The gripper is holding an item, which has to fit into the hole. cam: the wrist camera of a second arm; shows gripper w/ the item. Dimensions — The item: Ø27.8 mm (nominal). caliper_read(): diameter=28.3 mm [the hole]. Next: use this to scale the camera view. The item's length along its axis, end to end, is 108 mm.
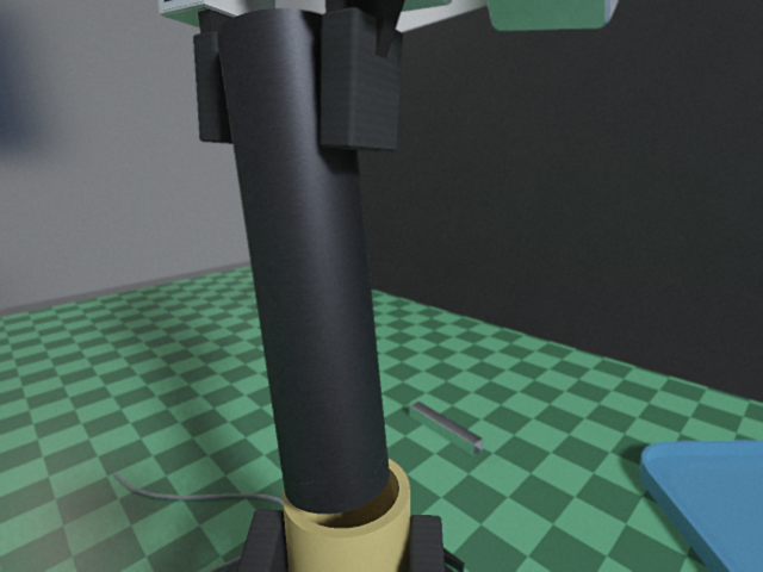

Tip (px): [337, 477]
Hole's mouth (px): [347, 487]
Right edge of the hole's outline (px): [398, 482]
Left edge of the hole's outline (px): [293, 493]
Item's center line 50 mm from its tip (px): [314, 292]
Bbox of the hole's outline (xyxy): [294, 455, 399, 528]
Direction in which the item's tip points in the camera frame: [0.09, 0.98, 0.17]
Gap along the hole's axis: 4.4 mm
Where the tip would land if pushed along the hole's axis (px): [338, 491]
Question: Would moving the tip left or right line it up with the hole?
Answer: Right
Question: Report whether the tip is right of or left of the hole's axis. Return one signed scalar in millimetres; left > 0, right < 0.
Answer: 2.4
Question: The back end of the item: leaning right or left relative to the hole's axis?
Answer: Left
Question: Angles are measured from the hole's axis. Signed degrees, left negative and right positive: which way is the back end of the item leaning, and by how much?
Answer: -3.9°
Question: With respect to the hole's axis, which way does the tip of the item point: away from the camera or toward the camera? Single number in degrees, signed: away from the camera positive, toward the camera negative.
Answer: -3.7
